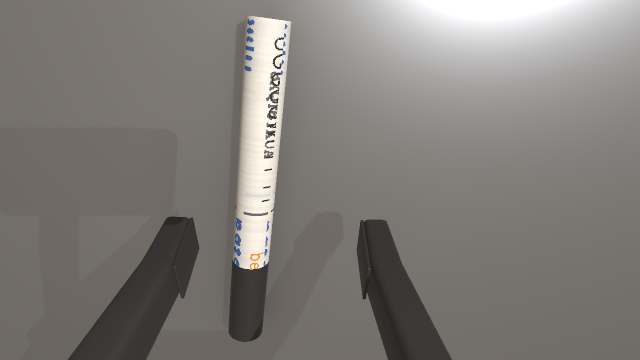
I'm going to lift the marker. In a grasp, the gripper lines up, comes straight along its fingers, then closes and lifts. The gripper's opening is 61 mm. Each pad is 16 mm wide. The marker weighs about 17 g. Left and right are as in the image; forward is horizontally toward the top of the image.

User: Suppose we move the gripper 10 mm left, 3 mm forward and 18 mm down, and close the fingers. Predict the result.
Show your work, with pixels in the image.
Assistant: Open fingertips: (182, 206) and (329, 208)
Their height above the table: 9 mm
Way in: clear.
The fingers overlap it by 9 mm from their tips.
Width at the pads: 16 mm
Once gripped, the pads press on it about 10° from head-on.
Weight: about 17 g
Center of mass: (255, 198)
The pads can hold that.
Answer: It's held firmly, and lifts cleanly.
